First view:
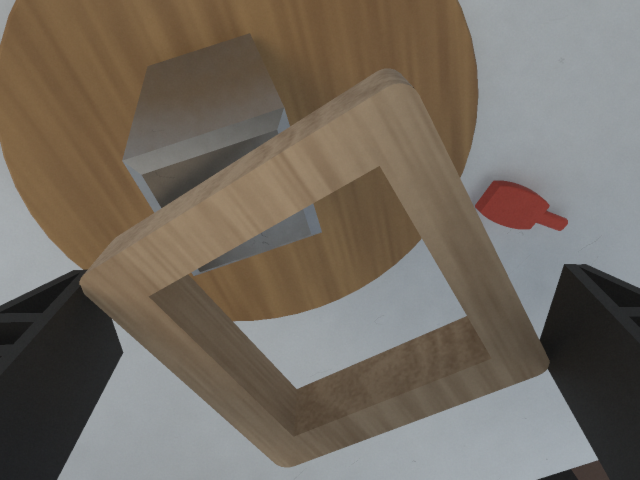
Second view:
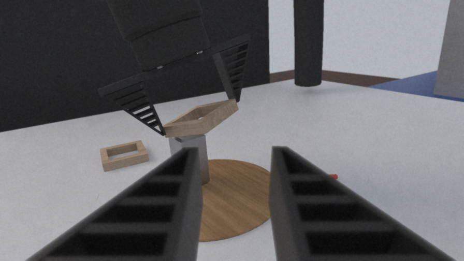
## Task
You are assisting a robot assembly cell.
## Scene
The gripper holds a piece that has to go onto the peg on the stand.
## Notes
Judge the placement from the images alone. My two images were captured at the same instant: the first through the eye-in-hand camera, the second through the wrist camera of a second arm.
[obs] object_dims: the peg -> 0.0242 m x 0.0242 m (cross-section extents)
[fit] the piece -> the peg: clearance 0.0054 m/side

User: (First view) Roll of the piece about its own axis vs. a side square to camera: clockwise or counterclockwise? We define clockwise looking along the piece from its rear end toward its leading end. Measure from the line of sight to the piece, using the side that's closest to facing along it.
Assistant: counterclockwise
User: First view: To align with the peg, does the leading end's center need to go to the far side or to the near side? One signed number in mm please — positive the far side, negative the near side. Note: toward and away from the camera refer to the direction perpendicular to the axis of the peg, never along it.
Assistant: -12.4
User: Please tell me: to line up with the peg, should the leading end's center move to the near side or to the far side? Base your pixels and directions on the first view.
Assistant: near side
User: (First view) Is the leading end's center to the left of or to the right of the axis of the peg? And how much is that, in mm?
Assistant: right, 10.9 mm
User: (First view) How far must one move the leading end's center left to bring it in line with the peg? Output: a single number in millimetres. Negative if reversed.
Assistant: +10.9
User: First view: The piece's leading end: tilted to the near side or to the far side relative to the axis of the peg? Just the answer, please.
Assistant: far side
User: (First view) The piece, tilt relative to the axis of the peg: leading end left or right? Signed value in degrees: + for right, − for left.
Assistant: +12
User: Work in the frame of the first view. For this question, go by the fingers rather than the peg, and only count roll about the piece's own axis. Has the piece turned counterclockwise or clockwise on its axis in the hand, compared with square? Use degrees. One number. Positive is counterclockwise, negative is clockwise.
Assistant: +31
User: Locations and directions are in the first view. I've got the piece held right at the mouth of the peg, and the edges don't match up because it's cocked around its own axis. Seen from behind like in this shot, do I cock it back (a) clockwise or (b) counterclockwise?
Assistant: a
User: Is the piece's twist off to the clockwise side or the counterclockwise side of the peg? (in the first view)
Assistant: counterclockwise
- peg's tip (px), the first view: (235, 207)
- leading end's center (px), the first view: (327, 286)
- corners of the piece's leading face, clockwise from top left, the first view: (105, 243), (394, 59), (526, 324), (286, 422)
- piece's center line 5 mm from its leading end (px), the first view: (327, 306)
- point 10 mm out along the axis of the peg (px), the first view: (240, 246)
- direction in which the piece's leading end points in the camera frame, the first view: [0.01, -0.51, 0.86]
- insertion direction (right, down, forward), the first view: [-0.23, -0.60, 0.76]
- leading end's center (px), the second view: (202, 123)
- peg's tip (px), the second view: (186, 133)
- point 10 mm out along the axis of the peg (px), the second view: (185, 122)
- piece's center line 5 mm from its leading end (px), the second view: (200, 118)
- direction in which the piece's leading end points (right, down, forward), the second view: [0.33, 0.90, 0.29]
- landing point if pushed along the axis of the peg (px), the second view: (203, 134)
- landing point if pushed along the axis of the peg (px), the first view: (313, 248)
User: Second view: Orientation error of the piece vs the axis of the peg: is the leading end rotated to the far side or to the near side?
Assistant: near side
